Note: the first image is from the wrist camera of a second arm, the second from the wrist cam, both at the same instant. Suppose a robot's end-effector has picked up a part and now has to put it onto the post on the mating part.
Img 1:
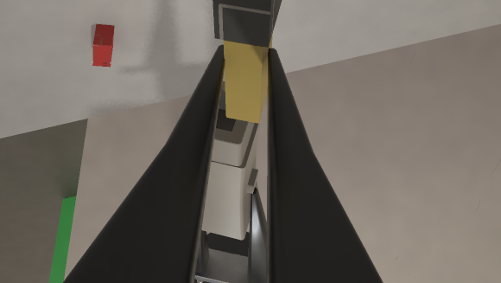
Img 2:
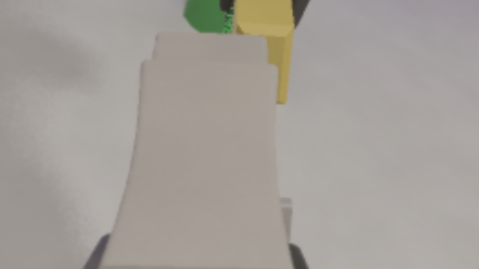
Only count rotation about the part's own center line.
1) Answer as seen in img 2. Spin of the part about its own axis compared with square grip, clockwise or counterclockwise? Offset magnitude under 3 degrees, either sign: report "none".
none
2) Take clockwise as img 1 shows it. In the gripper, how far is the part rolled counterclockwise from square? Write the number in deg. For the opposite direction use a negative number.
-2
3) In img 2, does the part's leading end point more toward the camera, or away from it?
Away
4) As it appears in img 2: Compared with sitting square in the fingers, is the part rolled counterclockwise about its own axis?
Yes
